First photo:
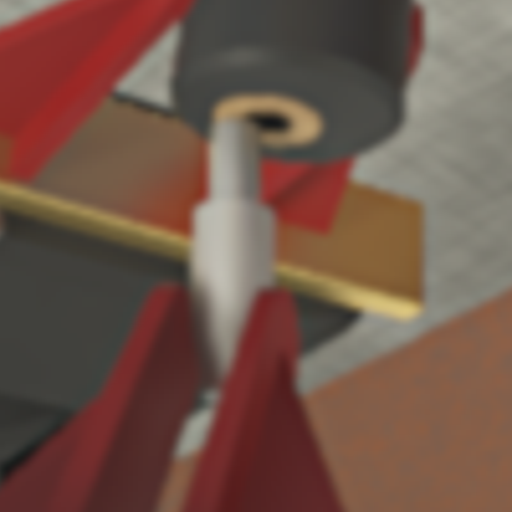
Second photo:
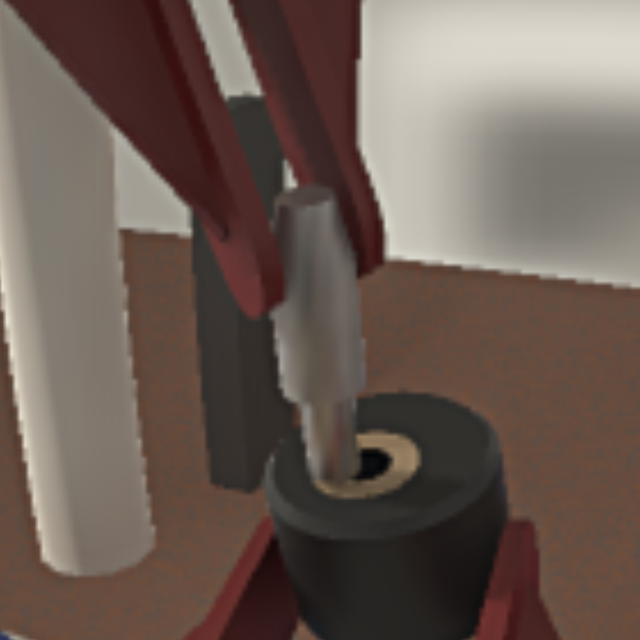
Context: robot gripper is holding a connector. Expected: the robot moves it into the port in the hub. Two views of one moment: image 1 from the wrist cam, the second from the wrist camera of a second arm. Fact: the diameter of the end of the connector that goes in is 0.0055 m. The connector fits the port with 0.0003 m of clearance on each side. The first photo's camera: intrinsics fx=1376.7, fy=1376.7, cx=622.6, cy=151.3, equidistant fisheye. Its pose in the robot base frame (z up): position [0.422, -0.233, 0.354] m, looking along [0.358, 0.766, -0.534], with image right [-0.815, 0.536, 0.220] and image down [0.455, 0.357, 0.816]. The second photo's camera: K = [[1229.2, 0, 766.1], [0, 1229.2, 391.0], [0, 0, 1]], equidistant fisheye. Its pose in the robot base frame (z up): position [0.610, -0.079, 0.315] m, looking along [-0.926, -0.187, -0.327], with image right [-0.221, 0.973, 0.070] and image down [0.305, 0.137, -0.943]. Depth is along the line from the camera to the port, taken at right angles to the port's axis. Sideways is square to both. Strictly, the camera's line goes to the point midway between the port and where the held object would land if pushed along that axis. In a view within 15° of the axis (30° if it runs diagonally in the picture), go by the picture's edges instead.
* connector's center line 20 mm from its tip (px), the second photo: (315, 303)
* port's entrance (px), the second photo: (365, 464)
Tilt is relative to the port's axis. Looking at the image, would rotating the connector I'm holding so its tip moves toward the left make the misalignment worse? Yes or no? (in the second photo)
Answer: Yes
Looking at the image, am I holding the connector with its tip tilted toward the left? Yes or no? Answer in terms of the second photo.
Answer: Yes
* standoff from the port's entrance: 0 mm
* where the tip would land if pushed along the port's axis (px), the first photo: (237, 121)
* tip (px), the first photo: (236, 123)
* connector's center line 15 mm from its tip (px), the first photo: (233, 250)
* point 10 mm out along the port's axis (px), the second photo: (349, 385)
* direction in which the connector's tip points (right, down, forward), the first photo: [-0.09, -0.90, 0.43]
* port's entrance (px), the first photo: (267, 121)
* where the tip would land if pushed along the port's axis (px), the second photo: (336, 477)
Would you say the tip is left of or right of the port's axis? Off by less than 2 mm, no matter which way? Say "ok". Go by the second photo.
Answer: left
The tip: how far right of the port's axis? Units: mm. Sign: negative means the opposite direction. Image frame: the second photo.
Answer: -3
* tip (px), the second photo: (336, 474)
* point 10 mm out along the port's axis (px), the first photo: (258, 205)
